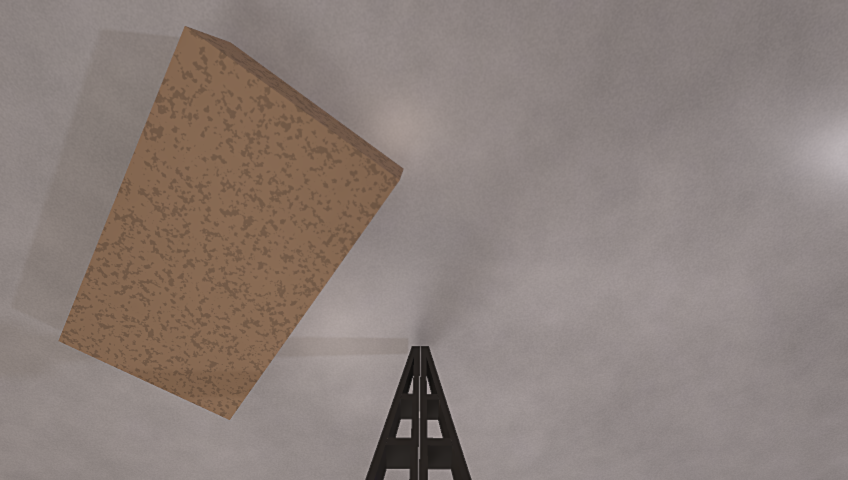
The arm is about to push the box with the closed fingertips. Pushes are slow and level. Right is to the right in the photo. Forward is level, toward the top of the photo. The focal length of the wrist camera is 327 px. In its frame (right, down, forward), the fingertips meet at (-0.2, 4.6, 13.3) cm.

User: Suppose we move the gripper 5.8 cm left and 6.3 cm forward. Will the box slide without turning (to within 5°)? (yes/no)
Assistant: no

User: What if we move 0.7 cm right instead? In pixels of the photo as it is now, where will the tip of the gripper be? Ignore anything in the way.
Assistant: (437, 354)
